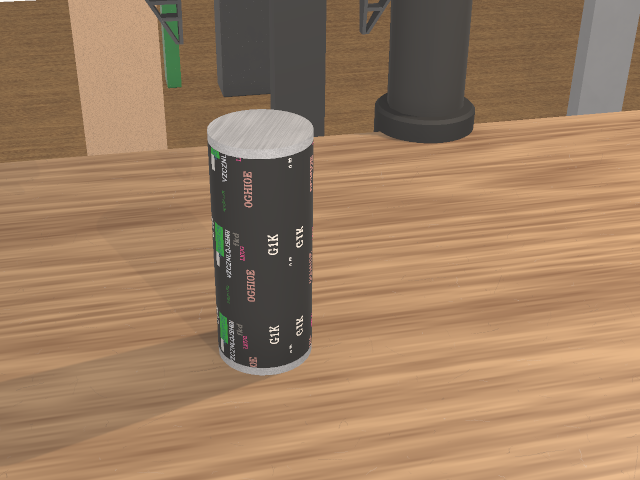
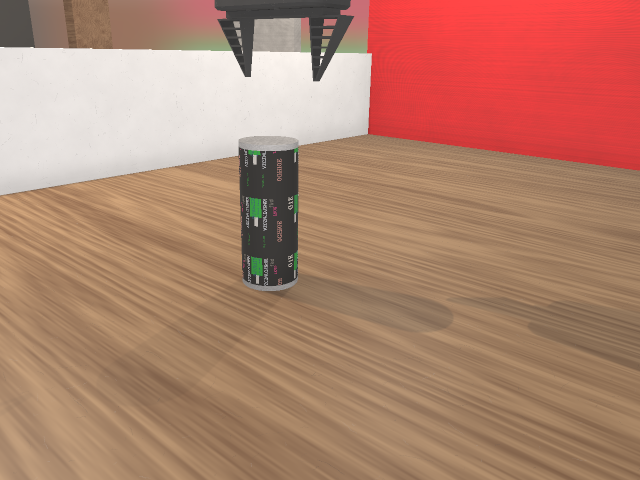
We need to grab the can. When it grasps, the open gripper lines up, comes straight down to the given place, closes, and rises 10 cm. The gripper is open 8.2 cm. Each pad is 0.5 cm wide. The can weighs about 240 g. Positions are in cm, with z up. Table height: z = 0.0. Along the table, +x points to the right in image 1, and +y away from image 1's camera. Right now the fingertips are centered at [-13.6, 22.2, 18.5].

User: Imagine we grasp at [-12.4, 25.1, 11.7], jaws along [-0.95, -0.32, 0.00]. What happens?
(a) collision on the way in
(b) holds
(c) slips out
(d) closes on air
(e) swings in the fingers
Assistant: a
